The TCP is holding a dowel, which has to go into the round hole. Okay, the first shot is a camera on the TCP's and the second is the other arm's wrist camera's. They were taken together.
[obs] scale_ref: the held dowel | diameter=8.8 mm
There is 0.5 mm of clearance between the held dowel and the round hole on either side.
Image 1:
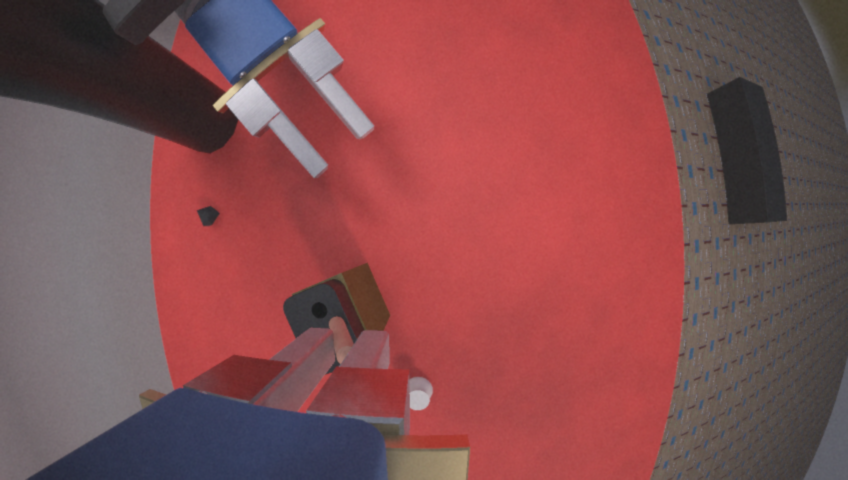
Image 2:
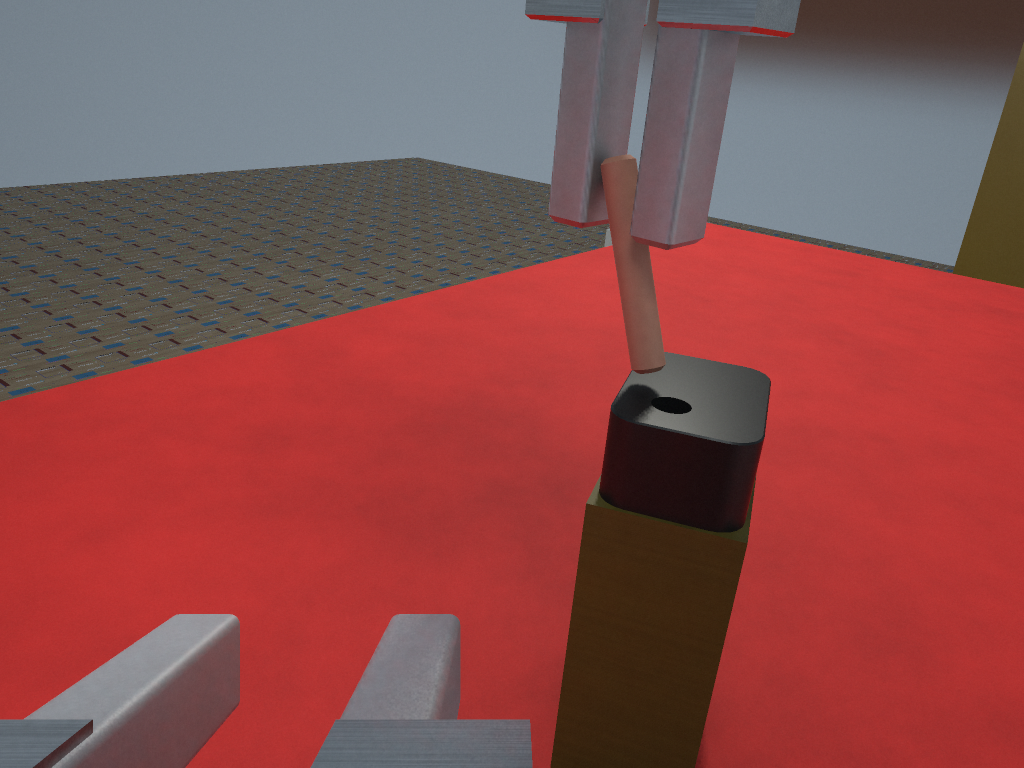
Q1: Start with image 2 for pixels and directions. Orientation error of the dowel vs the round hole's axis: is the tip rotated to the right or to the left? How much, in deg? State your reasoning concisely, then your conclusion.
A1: Tip at (649, 371)
50 mm back along its center line: (619, 171)
If it were straight, that would be at (681, 169)
The difference has a component of 63.0 px to the left
At about 4.26 px/mm, that's 63.0 / 4.26 = 14.8 mm
Its rear end leans asin(14.8 / 50) = 17° that way, so its tip points to the right
Final answer: right, 17°
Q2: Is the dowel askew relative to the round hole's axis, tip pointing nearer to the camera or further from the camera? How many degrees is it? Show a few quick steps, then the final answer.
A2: If it were straight, the dowel would be seen about 69° from end-on
It's seen about 80° from end-on
Its rear end leans 80 - 69 = 11° further from the camera, so its tip points nearer to the camera
Final answer: nearer, 11°
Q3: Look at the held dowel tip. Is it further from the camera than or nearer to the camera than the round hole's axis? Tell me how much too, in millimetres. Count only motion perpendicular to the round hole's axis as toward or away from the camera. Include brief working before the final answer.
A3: Image 2: tip at (649, 371), round hole at (671, 405)
Image 1: tip at (336, 323), round hole at (319, 310)
Let g be the gap along the axis, d the offset away from image 2's camera, and s the offset to the right in image 2
s ≈ -6.7 mm
In image 2 it looks 7.6 mm out along the axis: 0.92 g + 0.39 d + 0.01 s = 7.6
In image 1 it looks 11.5 mm across the axis (down is positive): 1.0 d - 0.09 s = 11.5
Solving: g = 3.7 mm, d = 10.9 mm
Final answer: further, 10.9 mm
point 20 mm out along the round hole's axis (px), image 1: (307, 318)
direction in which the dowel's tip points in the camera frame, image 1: [-0.34, 0.00, 0.94]
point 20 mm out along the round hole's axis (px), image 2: (685, 327)
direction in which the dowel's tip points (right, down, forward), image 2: [0.17, 0.97, 0.17]
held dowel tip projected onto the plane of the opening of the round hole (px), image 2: (647, 384)
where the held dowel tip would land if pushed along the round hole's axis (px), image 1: (338, 322)
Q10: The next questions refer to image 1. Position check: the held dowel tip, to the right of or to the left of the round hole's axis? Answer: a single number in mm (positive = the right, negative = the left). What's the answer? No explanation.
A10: +11.1
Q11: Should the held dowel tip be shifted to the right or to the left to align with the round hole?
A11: left
